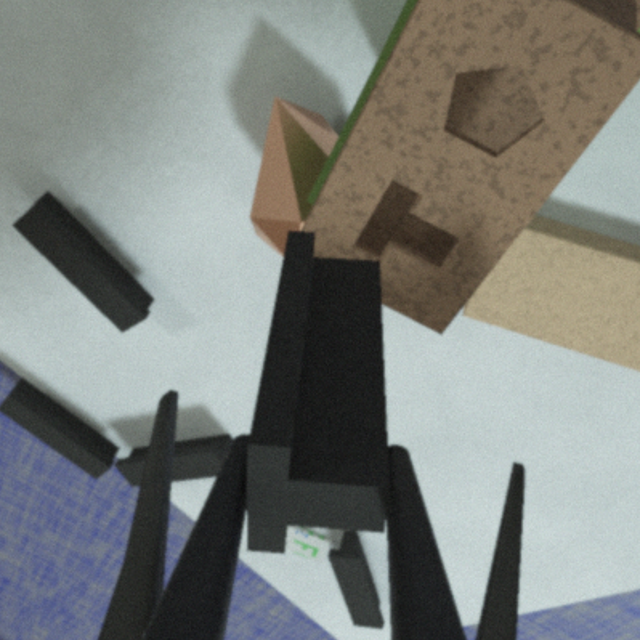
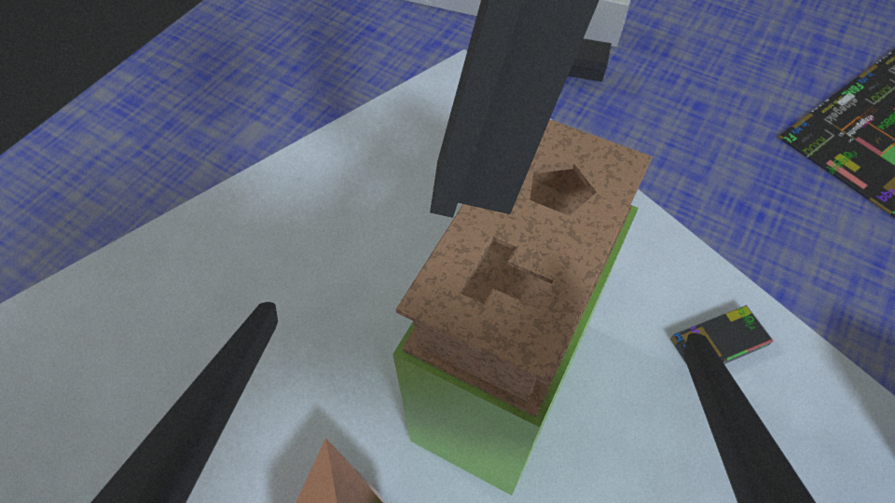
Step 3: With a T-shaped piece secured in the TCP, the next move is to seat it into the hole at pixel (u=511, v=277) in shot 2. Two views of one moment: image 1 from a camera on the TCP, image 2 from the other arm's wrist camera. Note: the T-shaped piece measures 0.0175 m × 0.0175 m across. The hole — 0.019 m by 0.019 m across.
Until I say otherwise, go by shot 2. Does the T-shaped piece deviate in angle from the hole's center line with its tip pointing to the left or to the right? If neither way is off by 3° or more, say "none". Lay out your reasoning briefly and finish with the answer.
Tip at (472, 194)
30 mm back along its center line: (512, 76)
If it were straight, that would be at (477, 91)
The difference has a component of 33.2 px to the right
At about 5.48 px/mm, that's 33.2 / 5.48 = 6.1 mm
Its tail end leans asin(6.1 / 30) = 12° that way, so its tip points to the left
Final answer: left
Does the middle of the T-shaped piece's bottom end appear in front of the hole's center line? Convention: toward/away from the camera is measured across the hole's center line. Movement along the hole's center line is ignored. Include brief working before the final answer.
Shot 2: tip at (472, 194), hole at (511, 277)
Shot 1: tip at (332, 275), hole at (411, 235)
Let g be the gap along the axis, d the offset away from shot 2's camera, and s the offset to the right in shot 2
s ≈ -11.2 mm
In shot 2 it looks 16.7 mm out along the axis: 0.51 g + 0.86 d + 0.06 s = 16.7
In shot 1 it looks 11.6 mm out along the axis: 0.57 g - 0.81 d - 0.12 s = 11.6
Solving: g = 25.3 mm, d = 5.2 mm
Final answer: no
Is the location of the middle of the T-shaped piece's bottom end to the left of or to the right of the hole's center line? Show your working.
Tip at (472, 194), hole at (511, 277)
Gap along the axis ≈ 25.5 mm
Pushed straight in, it lands at (469, 256)
Its miss has a component of 44.2 px to the left
Scale that way ≈ 3.96 px/mm
Offset = 44.2 / 3.96 = 11.2 mm
Final answer: left
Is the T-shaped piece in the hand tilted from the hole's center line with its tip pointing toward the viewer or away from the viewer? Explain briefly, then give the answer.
If it were straight, the T-shaped piece would be seen about 38° from end-on
It's seen about 50° from end-on
Its tail end leans 50 - 38 = 12° away from the viewer, so its tip points toward the viewer
Final answer: toward
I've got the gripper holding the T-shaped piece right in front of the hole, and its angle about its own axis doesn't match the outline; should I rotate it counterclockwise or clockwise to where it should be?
Rotate it 22° clockwise.
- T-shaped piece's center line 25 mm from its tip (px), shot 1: (327, 342)
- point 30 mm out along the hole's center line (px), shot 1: (382, 322)
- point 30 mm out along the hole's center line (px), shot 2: (523, 205)
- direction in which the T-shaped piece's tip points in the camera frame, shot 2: [-0.22, 0.66, 0.72]
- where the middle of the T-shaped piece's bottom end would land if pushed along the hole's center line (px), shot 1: (362, 205)
